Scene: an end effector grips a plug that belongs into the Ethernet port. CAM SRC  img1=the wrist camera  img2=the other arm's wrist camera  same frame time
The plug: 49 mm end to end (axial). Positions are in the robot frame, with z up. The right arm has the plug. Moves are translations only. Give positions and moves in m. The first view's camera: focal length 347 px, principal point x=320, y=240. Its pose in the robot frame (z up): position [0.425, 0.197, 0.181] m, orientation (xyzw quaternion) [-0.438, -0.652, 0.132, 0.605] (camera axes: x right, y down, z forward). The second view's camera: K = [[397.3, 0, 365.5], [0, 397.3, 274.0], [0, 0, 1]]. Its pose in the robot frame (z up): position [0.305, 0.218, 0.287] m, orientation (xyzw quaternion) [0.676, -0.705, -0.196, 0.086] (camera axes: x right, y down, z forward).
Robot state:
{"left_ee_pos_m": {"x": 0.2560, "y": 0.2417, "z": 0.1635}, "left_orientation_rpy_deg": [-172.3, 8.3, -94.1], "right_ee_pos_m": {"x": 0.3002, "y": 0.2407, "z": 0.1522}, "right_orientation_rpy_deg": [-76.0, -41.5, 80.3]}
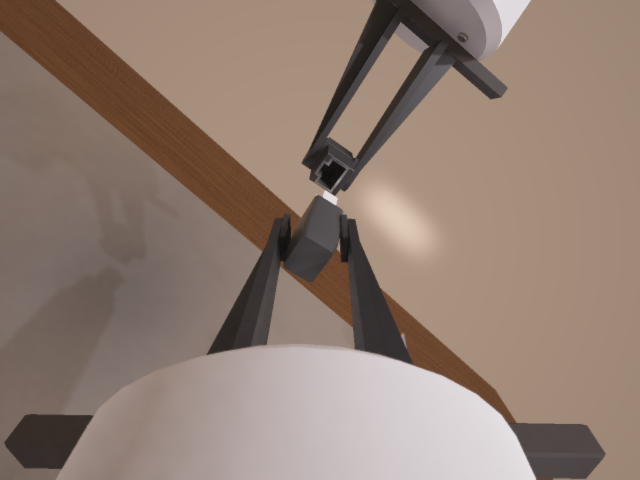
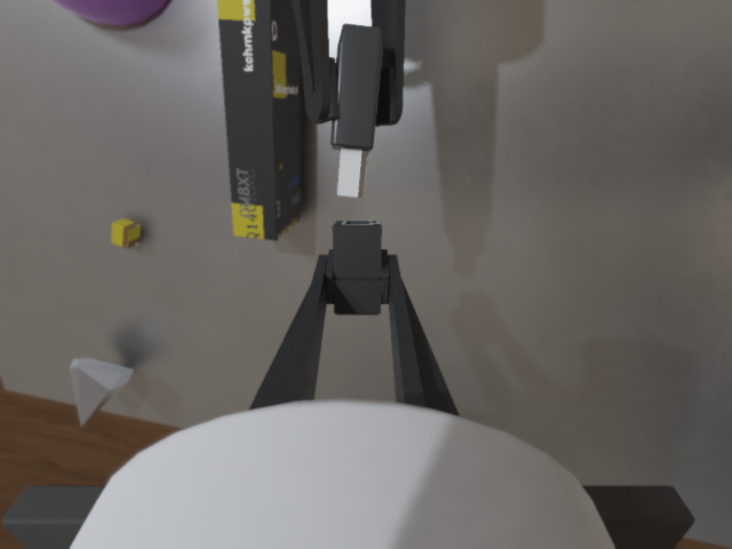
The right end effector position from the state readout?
{"x": 0.3002, "y": 0.2407, "z": 0.1522}

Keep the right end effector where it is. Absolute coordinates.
{"x": 0.3002, "y": 0.2407, "z": 0.1522}
